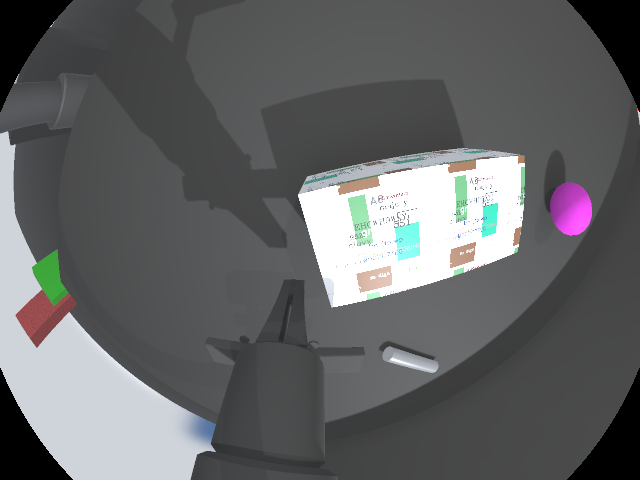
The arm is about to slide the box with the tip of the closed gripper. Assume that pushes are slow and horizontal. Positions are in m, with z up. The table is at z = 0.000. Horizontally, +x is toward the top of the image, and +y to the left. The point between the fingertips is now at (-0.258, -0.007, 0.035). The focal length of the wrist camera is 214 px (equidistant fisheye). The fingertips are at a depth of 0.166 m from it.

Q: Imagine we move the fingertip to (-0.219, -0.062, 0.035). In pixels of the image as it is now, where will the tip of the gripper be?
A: (369, 240)

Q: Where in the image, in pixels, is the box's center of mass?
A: (418, 210)

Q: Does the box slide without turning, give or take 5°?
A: Yes
